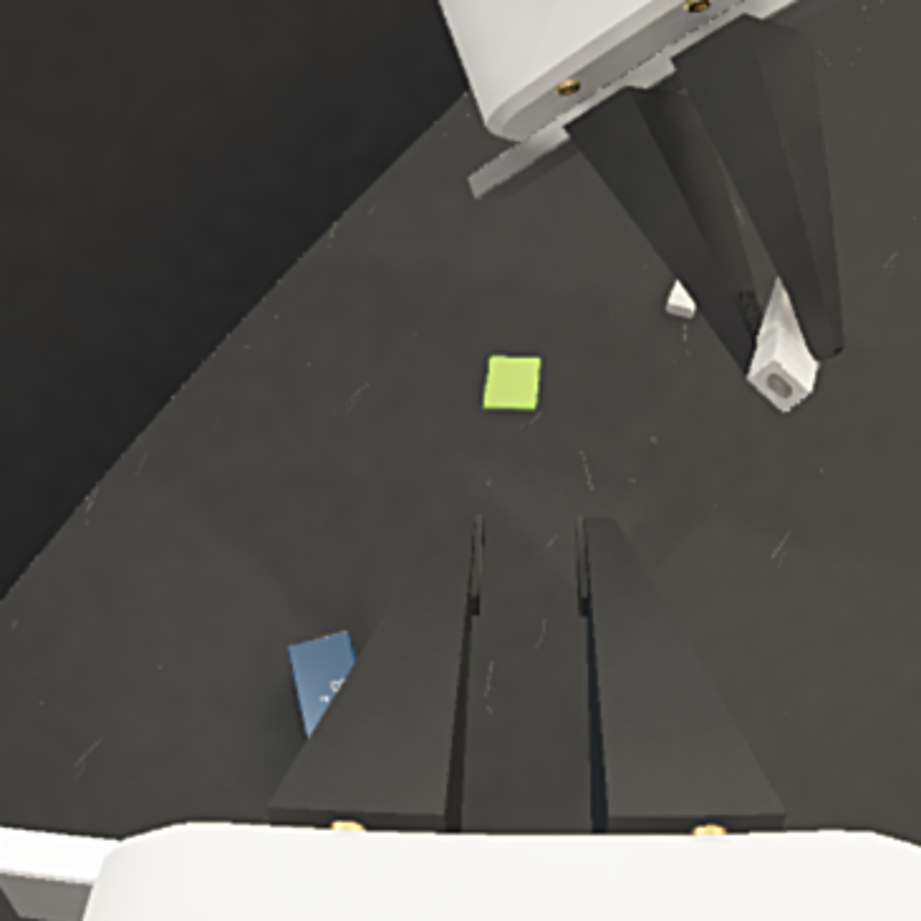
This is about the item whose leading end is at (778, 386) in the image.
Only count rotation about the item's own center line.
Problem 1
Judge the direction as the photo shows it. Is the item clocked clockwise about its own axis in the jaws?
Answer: No
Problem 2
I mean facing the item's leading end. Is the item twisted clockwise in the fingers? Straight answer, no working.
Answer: No
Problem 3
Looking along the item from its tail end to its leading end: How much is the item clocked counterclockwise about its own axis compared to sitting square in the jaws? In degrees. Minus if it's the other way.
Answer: -14
